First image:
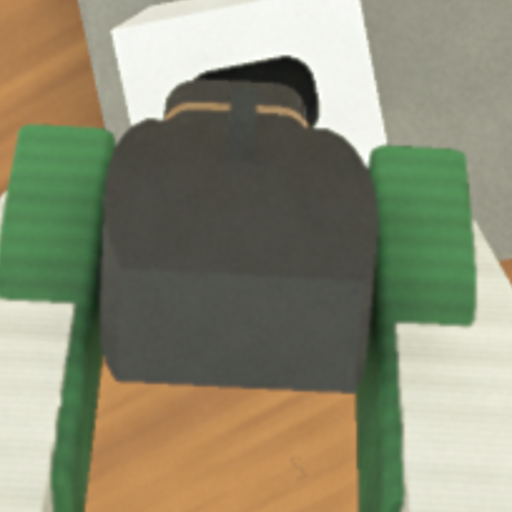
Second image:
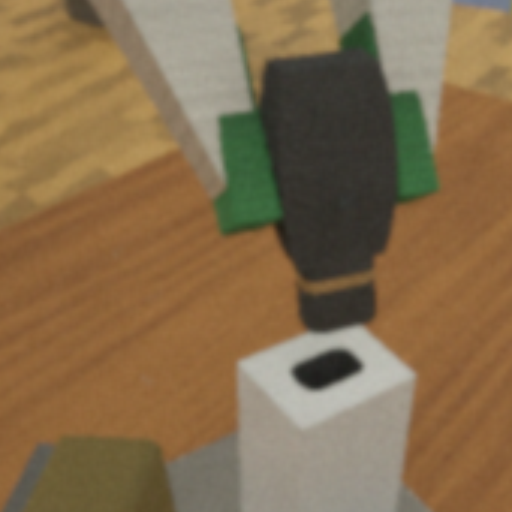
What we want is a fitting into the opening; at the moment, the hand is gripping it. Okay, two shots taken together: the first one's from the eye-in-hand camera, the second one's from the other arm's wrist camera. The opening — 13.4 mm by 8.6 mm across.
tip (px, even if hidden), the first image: [233, 122]
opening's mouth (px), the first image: [252, 104]
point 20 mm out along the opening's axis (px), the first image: [248, 133]
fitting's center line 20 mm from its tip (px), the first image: [235, 196]
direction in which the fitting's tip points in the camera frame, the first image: [-0.01, -0.27, 0.96]
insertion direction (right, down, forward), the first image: [0.03, -0.12, 0.99]
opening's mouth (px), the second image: [327, 368]
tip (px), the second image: [337, 318]
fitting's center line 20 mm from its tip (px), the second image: [331, 213]
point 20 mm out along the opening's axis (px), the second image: [332, 280]
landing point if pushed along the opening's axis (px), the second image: [334, 365]
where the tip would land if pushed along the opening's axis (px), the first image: [237, 107]
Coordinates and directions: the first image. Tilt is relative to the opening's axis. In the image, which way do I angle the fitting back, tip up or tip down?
Tip down
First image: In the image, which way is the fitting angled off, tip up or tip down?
Tip up
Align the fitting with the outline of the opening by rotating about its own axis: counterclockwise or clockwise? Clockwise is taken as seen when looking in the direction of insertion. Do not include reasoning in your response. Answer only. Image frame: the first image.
counterclockwise
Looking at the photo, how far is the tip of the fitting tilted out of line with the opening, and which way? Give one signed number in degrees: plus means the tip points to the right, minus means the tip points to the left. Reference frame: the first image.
-2.1°
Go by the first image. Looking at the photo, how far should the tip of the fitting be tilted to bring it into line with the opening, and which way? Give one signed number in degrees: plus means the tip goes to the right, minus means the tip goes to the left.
2.1°
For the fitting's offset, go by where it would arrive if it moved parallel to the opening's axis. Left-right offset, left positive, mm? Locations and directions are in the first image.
1.6 mm
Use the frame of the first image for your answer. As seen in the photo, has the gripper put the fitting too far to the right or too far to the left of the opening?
It has put it too far to the left.
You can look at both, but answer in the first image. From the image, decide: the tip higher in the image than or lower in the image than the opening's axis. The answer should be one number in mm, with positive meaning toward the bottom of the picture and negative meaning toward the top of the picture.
0.3
